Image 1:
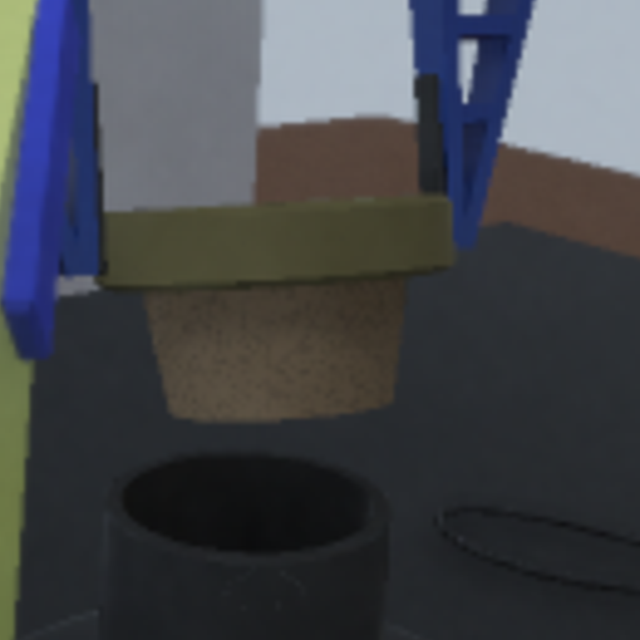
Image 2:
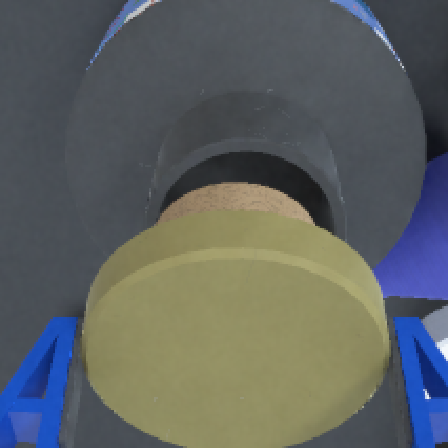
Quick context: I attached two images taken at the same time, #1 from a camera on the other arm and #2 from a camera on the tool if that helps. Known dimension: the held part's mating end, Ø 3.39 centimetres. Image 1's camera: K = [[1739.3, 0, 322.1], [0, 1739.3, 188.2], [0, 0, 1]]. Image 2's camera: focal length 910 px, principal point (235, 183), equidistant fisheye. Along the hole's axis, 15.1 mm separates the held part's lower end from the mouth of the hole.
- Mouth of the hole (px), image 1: (248, 500)
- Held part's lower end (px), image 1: (281, 405)
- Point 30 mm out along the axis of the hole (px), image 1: (259, 286)
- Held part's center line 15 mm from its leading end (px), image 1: (275, 291)
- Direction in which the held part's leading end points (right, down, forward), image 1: [0.05, 1.00, 0.00]
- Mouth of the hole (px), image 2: (245, 234)
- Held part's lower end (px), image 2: (235, 249)
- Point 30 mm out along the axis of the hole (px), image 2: (245, 321)
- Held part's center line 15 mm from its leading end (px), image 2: (235, 312)
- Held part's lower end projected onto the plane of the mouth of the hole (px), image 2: (236, 210)
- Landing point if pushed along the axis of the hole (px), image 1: (275, 513)

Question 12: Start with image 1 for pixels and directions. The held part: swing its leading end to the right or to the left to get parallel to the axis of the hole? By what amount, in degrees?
6 deg left

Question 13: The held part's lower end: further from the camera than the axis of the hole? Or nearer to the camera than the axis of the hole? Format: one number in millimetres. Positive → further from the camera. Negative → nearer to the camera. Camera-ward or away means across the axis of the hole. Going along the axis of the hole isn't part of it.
-3.9

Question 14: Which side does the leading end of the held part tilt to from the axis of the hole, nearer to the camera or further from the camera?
Nearer

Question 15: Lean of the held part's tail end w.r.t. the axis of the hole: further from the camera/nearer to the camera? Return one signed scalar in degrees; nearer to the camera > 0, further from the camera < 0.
-12

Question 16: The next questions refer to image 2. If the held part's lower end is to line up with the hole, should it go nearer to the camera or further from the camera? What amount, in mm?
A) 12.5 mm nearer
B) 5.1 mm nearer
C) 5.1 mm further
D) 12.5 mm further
C

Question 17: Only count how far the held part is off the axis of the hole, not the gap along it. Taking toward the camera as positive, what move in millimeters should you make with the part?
-5.1 mm
